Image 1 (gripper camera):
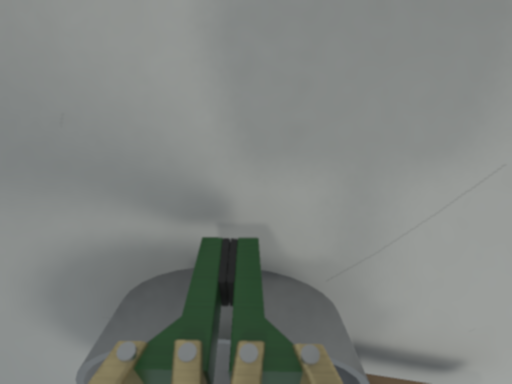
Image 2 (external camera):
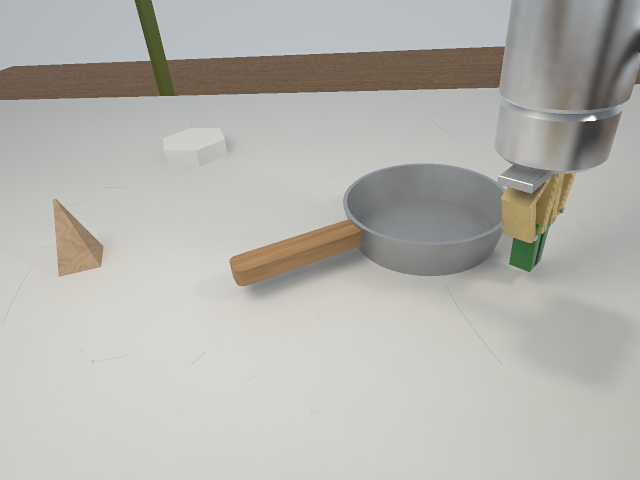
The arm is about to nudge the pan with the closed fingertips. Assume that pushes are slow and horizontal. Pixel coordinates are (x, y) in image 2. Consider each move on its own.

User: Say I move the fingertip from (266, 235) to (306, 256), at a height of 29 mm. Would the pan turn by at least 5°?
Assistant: Yes.

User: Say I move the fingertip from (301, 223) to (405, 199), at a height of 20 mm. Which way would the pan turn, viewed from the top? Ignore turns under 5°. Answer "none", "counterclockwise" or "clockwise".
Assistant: clockwise

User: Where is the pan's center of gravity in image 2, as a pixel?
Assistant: (415, 224)
